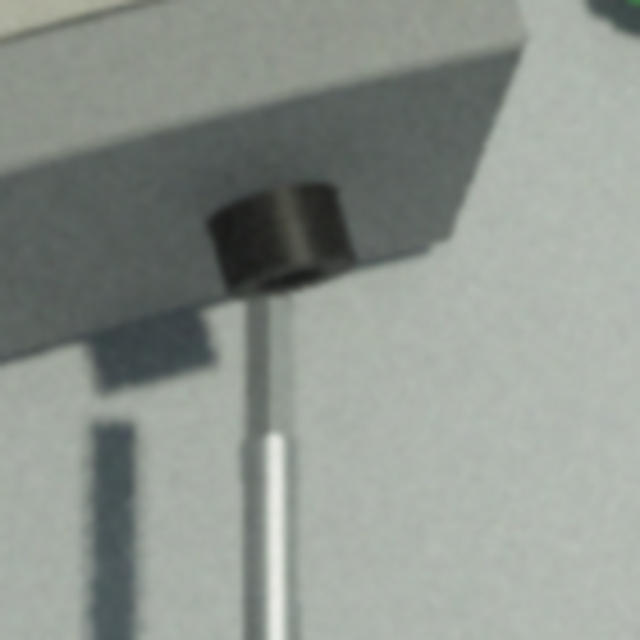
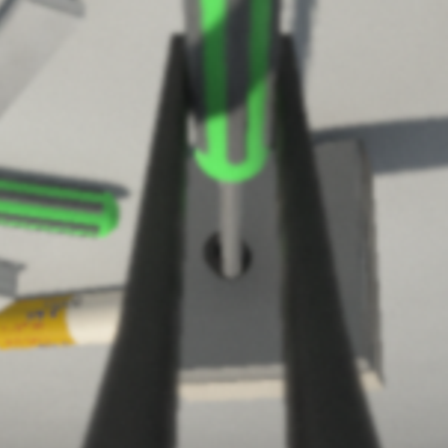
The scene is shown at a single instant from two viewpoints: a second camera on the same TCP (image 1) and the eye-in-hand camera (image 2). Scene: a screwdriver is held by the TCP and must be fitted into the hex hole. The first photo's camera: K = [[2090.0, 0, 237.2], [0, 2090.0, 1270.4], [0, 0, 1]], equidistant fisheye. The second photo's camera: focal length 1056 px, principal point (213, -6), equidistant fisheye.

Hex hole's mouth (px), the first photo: (292, 279)
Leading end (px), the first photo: (269, 299)
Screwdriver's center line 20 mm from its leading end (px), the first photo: (271, 584)
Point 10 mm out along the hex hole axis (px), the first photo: (330, 410)
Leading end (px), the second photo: (231, 269)
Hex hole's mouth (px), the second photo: (224, 250)
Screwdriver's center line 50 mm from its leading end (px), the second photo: (231, 174)
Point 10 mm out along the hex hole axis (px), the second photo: (211, 233)
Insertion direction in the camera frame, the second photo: [0.27, 0.55, 0.79]
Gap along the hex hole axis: 2 mm
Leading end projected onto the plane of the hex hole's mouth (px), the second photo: (234, 273)
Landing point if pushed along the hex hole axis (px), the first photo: (260, 270)
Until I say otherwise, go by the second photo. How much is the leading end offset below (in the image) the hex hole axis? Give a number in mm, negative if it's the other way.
6
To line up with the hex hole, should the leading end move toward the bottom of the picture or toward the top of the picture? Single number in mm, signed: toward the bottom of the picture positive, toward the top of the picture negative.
-6
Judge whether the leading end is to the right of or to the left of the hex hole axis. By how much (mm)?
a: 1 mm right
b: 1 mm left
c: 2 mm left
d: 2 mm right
d
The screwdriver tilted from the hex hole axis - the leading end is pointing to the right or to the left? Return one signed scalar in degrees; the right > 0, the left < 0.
-15
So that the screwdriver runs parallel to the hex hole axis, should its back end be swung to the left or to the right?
Left
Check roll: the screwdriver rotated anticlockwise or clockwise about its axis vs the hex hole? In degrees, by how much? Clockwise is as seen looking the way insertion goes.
Hard to tell from this view: somewhere between 12 degrees clockwise and 29 degrees anticlockwise. I'd look again from closer, or from another side.
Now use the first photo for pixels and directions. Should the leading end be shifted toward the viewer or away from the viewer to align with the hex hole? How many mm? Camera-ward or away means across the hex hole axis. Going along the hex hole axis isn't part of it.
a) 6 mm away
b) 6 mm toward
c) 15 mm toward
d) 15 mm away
a
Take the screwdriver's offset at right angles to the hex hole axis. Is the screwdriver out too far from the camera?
No
